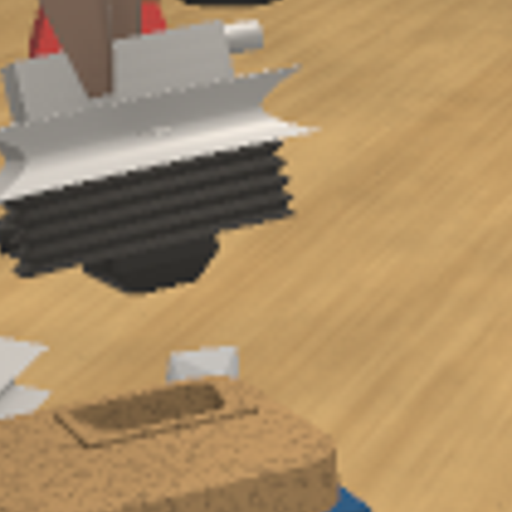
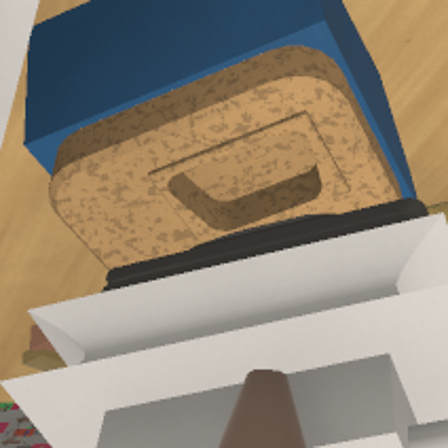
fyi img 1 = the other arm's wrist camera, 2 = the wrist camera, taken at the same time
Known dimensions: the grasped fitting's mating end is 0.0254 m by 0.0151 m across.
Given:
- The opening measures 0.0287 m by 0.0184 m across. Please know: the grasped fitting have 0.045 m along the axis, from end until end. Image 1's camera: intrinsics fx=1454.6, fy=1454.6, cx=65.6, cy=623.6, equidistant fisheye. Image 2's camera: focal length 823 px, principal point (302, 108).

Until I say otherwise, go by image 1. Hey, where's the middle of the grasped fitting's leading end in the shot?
(163, 286)
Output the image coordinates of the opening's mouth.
(152, 407)
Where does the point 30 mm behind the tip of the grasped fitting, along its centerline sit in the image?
(127, 126)
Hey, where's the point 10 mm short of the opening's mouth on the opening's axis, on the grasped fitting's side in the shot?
(146, 355)
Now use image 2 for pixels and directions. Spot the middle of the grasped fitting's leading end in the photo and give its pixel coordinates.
(278, 241)
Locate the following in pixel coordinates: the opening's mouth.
(251, 185)
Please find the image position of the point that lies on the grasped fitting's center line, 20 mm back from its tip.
(272, 337)
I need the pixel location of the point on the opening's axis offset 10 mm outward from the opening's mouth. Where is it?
(253, 224)
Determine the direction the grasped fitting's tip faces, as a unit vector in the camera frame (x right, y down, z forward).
[0.02, -0.55, 0.83]
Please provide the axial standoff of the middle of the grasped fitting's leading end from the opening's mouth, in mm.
20.9 mm
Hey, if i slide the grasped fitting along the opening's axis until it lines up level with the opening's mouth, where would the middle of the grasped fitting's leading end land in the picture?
(271, 156)
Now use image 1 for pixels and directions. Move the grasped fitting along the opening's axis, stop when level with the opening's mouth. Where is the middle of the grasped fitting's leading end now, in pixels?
(175, 393)
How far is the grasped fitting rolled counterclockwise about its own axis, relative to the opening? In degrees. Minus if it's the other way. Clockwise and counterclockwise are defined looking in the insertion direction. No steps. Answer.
-5
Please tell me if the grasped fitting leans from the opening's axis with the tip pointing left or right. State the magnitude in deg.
right, 5°
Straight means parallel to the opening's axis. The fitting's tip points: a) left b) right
b
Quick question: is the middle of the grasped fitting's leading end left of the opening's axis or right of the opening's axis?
right
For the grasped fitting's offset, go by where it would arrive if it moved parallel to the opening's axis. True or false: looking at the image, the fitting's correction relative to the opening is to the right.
False
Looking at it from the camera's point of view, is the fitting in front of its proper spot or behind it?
behind
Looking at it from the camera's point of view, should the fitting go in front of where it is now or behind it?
front
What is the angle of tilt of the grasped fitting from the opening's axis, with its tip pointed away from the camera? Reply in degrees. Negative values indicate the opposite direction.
-6
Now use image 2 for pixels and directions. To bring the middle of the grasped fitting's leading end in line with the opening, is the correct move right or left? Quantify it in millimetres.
left, 4.0 mm
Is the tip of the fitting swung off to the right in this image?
Yes.
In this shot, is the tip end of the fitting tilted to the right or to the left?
It's tilted to the right.
